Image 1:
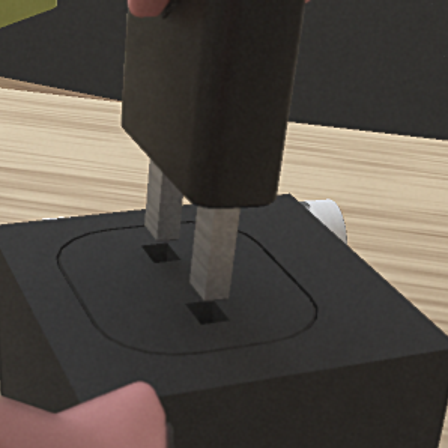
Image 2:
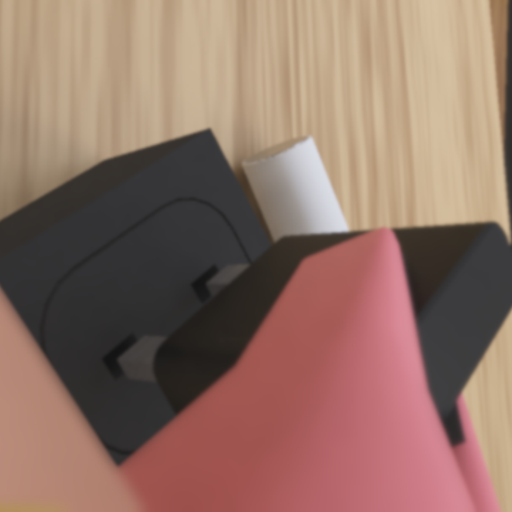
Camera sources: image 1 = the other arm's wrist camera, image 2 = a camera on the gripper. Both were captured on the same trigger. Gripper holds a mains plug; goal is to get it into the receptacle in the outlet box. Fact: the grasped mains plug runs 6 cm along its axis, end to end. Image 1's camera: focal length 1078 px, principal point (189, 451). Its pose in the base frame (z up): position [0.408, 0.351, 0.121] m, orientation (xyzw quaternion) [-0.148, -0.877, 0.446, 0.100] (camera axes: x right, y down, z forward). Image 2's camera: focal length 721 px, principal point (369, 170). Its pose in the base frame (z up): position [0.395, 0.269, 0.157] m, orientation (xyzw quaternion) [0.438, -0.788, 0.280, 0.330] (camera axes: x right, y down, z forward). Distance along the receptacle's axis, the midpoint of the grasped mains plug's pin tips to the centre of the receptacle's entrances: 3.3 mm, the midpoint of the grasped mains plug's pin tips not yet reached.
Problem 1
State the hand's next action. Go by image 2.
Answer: Swing the mains plug's back end 2.6° toward the top of the picture, pivoting on its tip. Then push it straight in.
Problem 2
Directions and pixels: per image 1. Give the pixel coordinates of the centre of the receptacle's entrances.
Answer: (182, 281)
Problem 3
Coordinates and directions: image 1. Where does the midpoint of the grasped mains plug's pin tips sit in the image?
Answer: (183, 262)
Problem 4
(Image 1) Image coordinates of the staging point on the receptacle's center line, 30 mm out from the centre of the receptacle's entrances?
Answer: (191, 97)
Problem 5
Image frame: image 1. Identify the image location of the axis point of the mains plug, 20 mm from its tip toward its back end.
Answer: (196, 140)
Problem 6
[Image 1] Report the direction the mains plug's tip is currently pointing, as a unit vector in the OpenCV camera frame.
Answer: [-0.09, 0.82, 0.57]
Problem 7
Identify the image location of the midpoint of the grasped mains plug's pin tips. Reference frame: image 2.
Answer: (179, 317)
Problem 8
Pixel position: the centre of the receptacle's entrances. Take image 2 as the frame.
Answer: (168, 317)
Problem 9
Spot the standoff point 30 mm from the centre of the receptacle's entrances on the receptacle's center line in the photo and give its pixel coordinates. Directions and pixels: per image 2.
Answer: (280, 313)
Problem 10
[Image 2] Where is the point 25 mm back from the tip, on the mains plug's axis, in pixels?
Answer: (276, 320)
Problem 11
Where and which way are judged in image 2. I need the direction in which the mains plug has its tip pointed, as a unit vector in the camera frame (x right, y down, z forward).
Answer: [-0.78, 0.10, 0.61]
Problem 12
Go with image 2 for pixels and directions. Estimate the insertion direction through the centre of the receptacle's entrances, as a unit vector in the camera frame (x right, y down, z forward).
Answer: [-0.77, 0.15, 0.63]
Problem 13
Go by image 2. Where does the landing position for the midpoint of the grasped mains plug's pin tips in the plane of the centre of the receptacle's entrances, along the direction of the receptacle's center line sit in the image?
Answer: (168, 318)
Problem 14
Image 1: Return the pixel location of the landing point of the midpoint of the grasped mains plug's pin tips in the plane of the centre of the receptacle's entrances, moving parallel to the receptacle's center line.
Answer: (183, 281)
